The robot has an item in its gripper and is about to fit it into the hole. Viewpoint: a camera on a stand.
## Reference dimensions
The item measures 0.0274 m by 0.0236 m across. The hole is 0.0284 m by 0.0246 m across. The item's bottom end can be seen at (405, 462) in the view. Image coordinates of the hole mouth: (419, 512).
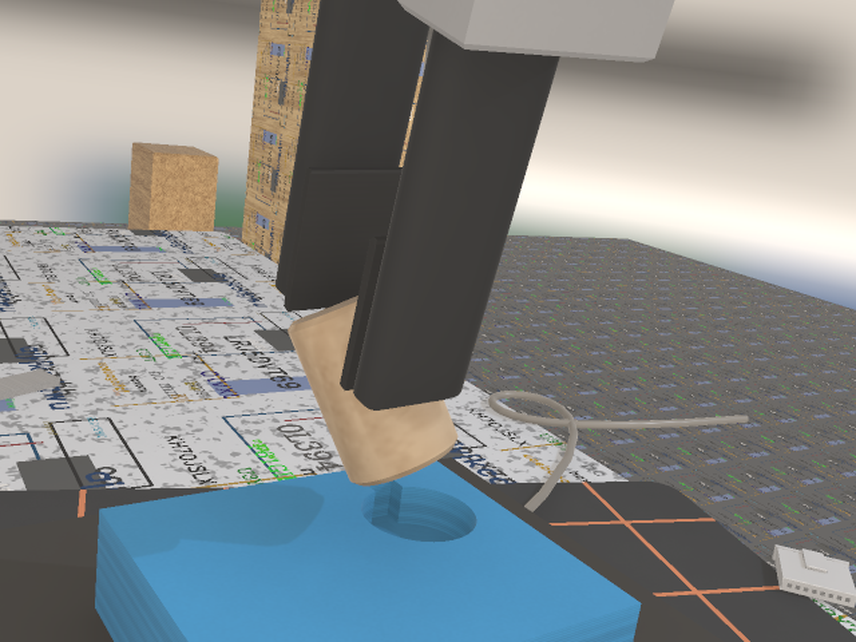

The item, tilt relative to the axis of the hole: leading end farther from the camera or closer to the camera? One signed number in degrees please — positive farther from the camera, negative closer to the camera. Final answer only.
-8

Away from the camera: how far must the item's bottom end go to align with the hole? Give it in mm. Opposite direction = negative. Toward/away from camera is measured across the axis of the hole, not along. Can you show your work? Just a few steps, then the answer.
Leading end at (405, 462), hole at (419, 512)
Gap along the axis ≈ 13.2 mm
Pushed straight in, it lands at (397, 521)
Its miss has a component of 11.2 px closer to the camera
Scale that way ≈ 2.21 px/mm
Offset = 11.2 / 2.21 = 5.1 mm
Answer: +5.1

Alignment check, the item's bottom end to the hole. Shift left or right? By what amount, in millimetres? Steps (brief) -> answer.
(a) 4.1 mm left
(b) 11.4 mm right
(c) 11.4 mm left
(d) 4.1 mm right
Leading end at (405, 462), hole at (419, 512)
Gap along the axis ≈ 13.2 mm
Pushed straight in, it lands at (397, 521)
Its miss has a component of 19.9 px left
Scale that way ≈ 4.81 px/mm
Offset = 19.9 / 4.81 = 4.1 mm
Answer: d

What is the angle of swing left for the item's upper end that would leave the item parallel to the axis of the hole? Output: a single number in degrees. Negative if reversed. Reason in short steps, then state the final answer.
Leading end at (405, 462)
30 mm back along its center line: (349, 324)
If it were straight, that would be at (425, 319)
The difference has a component of 75.3 px left
At about 5.1 px/mm, that's 75.3 / 5.1 = 14.8 mm
Its upper end leans asin(14.8 / 30) = 30° that way, so its leading end points right
Answer: -30

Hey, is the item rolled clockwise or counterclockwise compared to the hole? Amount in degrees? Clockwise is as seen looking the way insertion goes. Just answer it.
Counterclockwise, 13°

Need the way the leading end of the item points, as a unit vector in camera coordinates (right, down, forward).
[0.37, 0.92, 0.10]

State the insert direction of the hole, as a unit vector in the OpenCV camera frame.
[-0.13, 0.96, 0.26]

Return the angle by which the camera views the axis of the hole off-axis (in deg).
64°

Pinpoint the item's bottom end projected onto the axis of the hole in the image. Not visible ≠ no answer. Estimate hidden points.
(427, 455)
